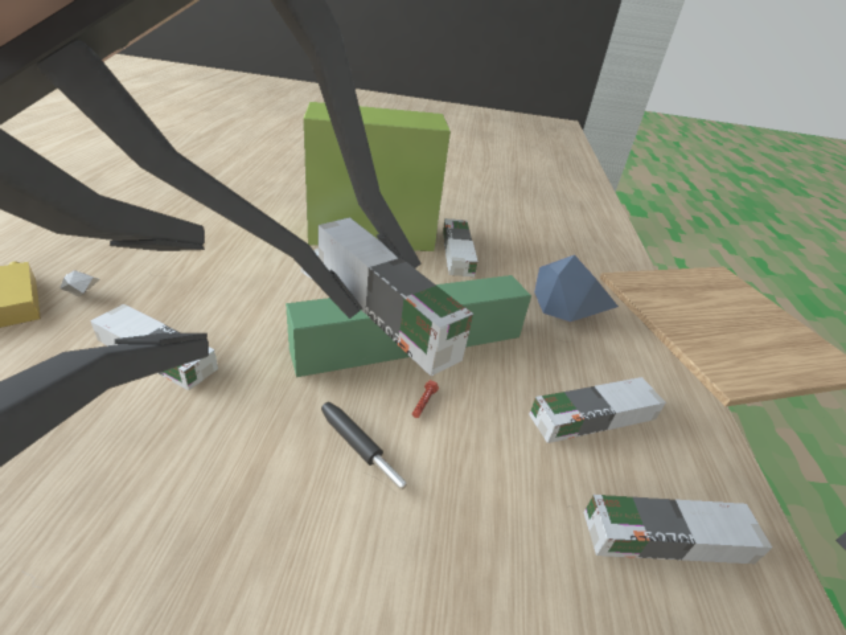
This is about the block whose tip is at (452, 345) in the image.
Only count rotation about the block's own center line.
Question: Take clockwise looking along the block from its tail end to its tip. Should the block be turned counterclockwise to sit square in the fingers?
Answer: no
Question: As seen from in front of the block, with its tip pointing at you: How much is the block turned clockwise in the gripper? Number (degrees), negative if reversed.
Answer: +31
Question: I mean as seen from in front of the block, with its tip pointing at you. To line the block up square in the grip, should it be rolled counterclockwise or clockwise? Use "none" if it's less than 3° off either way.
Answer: counterclockwise
